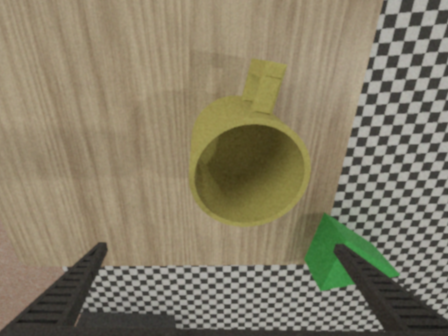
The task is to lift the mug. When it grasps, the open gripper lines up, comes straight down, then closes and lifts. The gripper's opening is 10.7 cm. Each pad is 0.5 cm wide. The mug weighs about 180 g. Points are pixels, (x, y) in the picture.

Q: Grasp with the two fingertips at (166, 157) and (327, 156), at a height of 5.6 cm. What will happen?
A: It's held firmly, and lifts cleanly.
